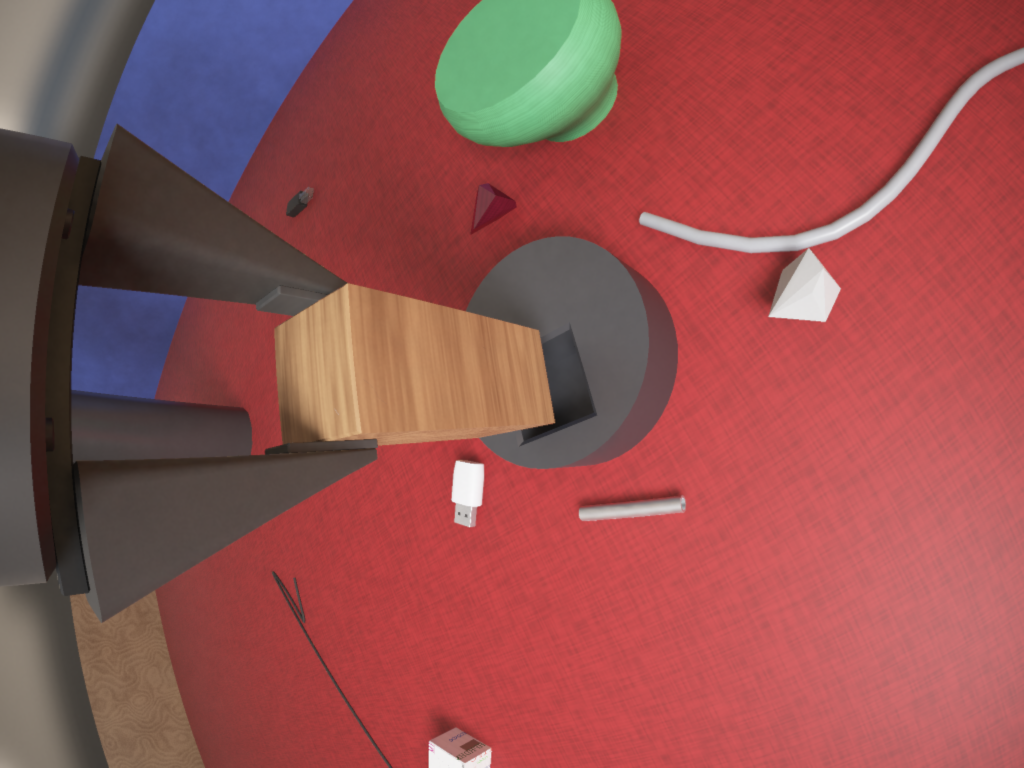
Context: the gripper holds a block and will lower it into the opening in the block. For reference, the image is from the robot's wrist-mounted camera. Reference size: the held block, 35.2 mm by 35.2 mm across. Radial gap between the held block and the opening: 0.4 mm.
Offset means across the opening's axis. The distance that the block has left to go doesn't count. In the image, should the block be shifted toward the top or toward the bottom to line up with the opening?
Toward the top

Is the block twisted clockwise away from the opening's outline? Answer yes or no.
Yes

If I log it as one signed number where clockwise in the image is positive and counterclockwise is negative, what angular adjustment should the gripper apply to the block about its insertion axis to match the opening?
-9.0°

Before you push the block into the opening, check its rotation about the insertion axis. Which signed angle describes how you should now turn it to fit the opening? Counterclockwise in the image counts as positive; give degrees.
+9.0°

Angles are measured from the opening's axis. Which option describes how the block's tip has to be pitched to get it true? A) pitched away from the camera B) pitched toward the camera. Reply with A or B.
B

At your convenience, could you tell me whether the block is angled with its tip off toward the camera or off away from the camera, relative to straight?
Away

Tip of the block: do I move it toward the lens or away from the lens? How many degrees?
Toward the lens, 6.4°

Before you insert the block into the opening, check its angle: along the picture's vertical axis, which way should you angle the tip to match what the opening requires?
Down

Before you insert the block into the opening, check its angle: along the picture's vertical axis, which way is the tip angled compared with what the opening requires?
Up

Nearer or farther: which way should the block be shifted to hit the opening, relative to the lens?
Nearer

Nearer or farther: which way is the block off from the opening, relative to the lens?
Farther
